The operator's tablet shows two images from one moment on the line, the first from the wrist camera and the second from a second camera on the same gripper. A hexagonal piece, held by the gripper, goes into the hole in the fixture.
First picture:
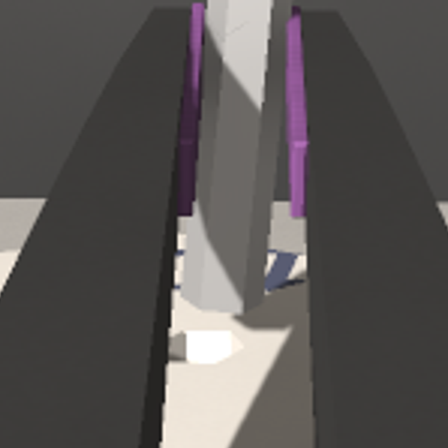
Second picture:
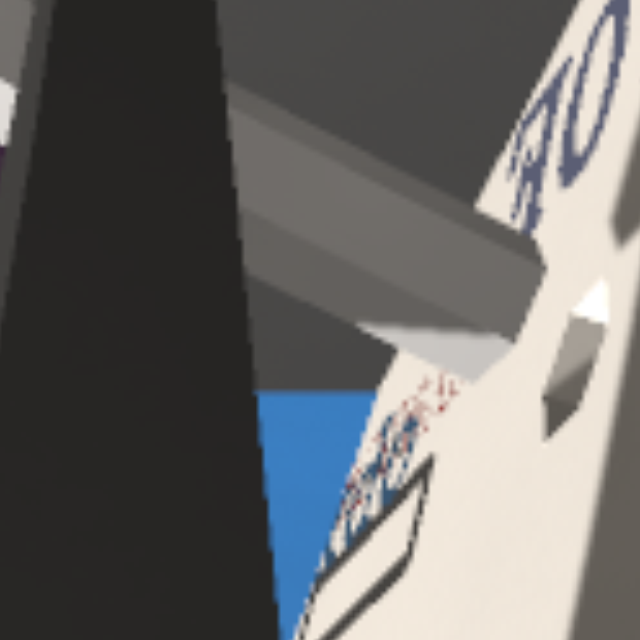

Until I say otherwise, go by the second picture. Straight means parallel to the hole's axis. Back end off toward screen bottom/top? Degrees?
Toward screen top, 7.2°

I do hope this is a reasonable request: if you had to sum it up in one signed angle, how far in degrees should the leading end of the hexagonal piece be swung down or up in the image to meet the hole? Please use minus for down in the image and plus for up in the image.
+7.2°

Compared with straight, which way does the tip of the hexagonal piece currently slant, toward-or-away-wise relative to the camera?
Away from the camera

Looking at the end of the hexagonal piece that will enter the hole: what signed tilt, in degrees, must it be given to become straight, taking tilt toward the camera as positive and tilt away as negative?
4.8°

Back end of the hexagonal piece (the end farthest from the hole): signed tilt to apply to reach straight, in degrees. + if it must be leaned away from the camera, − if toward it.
4.8°

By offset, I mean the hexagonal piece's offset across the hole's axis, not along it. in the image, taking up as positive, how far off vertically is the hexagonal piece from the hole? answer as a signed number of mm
+1.3 mm

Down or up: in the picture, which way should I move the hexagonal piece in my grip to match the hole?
down

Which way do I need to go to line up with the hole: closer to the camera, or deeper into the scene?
Deeper into the scene.

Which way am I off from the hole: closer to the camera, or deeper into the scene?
Closer to the camera.

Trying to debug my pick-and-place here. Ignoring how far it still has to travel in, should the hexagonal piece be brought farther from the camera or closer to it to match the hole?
Farther
